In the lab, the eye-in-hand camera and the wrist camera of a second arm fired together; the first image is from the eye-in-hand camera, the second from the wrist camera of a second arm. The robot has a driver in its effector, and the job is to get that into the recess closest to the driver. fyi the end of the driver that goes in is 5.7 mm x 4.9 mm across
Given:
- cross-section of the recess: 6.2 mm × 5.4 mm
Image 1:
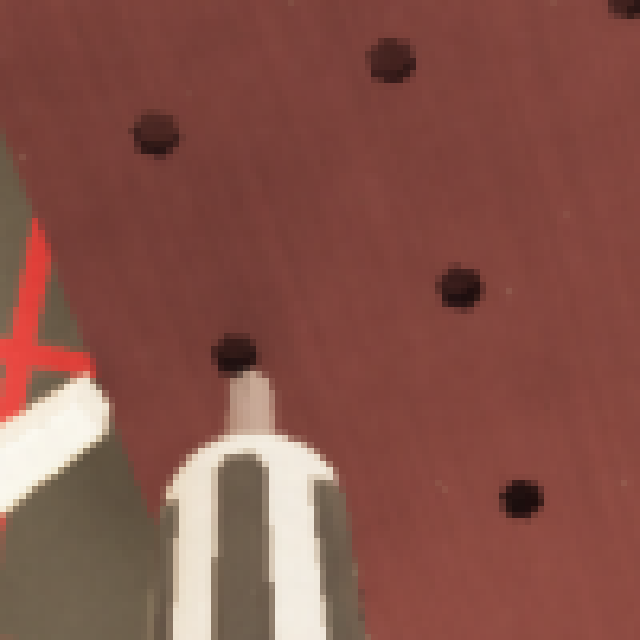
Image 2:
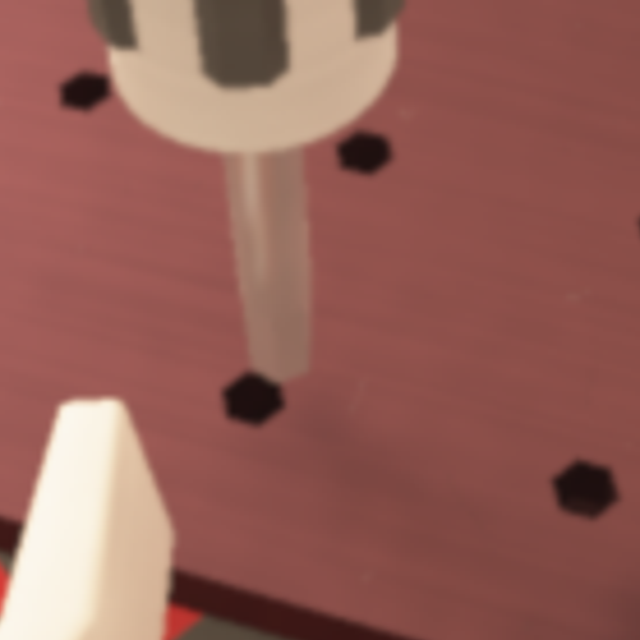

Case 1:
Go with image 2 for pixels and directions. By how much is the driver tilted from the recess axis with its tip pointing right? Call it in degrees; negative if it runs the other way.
-2.0
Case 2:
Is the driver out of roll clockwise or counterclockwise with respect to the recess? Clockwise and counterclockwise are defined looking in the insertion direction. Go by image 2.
clockwise
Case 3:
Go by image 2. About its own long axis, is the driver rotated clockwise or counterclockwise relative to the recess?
clockwise
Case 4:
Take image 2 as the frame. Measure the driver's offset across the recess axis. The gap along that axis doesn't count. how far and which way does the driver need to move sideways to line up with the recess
3 mm left
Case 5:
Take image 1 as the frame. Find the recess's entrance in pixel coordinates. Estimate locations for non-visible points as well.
(234, 355)
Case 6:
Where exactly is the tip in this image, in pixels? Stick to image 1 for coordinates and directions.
(249, 390)
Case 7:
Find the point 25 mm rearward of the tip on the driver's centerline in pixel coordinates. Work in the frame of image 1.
(252, 469)
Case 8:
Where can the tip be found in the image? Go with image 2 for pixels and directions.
(282, 357)
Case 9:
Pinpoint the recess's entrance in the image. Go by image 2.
(253, 398)
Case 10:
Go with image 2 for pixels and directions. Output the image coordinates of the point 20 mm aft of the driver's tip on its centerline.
(268, 210)
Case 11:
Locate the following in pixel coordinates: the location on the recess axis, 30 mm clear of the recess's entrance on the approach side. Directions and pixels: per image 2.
(211, 182)
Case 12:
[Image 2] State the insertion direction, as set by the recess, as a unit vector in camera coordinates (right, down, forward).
[0.00, 0.45, 0.89]
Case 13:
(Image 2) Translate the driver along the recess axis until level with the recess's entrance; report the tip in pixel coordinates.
(288, 396)
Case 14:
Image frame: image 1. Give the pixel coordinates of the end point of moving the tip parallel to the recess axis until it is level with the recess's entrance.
(250, 374)
